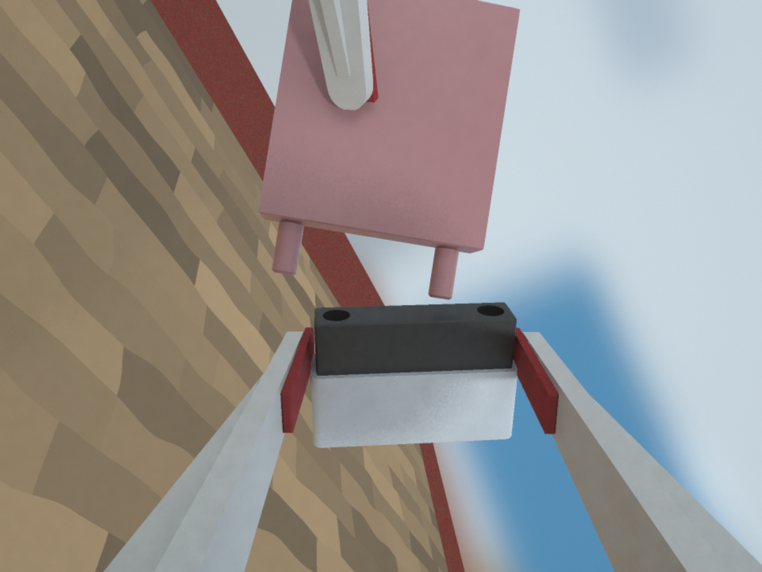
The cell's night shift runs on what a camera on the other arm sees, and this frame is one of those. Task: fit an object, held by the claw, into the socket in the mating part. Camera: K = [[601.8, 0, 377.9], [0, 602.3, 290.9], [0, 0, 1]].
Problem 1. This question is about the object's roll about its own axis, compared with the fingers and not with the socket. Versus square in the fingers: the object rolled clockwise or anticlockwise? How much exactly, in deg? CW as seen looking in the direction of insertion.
Anticlockwise, 26.6 degrees
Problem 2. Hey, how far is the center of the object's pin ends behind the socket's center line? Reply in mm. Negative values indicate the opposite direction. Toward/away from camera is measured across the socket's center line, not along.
-0.3
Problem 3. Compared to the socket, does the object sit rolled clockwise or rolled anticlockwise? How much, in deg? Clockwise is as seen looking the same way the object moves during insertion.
Clockwise, 0.9 degrees
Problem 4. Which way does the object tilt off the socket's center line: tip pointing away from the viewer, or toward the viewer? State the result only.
Toward
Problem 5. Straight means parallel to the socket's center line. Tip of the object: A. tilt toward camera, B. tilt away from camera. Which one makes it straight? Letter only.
B
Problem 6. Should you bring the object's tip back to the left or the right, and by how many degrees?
The right, 8.3°
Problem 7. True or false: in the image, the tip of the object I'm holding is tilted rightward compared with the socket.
False
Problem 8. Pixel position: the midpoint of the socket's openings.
[414, 312]
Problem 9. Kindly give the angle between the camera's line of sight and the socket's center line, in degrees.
65.9 degrees
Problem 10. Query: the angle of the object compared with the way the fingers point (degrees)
42.8 degrees
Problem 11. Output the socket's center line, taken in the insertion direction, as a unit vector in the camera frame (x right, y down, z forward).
[0.00, 0.93, 0.38]
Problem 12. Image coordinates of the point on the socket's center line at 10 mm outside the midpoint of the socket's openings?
[415, 276]
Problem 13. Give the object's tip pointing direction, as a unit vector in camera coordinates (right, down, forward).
[-0.15, 0.99, -0.02]
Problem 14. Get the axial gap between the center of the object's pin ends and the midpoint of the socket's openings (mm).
7.3 mm
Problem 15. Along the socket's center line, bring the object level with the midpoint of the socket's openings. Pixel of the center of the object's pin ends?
[362, 312]
